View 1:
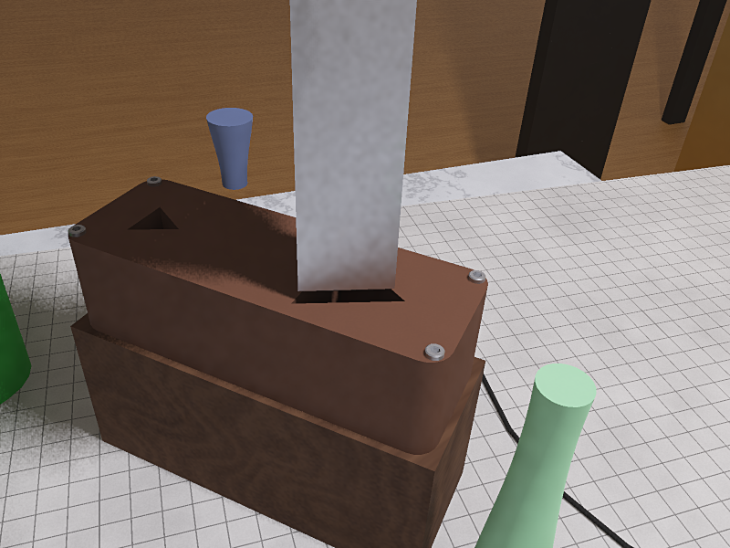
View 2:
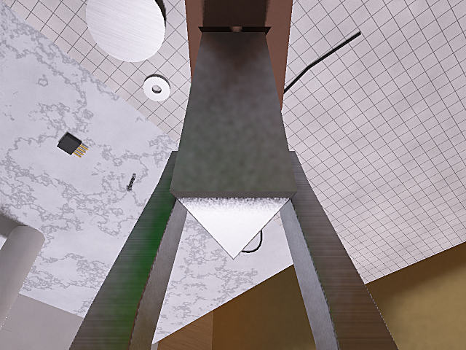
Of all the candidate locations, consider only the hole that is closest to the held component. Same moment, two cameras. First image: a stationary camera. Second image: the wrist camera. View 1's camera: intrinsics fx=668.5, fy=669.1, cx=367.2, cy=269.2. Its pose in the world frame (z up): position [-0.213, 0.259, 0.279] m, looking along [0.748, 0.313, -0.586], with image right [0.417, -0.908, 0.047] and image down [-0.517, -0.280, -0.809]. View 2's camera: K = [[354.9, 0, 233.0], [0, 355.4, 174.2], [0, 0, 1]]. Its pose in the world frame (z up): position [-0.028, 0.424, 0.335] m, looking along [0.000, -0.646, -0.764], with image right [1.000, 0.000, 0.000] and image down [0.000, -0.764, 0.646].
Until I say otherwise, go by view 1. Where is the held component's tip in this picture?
[344, 275]
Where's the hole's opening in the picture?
[346, 282]
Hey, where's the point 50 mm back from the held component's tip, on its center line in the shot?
[347, 155]
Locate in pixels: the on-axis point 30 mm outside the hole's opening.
[348, 215]
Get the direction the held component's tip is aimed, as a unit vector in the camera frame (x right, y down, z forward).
[-0.04, 0.81, 0.58]
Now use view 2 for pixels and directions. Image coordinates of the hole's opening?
[234, 47]
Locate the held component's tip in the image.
[233, 49]
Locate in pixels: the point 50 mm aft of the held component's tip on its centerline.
[233, 87]
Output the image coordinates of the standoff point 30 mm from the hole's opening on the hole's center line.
[234, 68]
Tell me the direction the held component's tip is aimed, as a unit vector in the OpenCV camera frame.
[0.00, -0.64, 0.77]
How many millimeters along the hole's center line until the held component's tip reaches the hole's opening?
3.4 mm
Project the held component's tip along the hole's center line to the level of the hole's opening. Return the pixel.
[233, 46]
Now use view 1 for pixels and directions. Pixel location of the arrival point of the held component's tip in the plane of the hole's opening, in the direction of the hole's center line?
[344, 283]
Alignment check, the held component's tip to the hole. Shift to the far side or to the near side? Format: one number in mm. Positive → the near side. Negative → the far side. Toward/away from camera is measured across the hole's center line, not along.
-0.4
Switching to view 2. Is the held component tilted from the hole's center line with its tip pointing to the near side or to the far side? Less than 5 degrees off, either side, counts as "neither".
neither
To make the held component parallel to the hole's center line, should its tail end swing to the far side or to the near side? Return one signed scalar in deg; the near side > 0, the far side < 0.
-0.6
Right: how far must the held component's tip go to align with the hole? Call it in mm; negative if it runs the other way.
+0.6
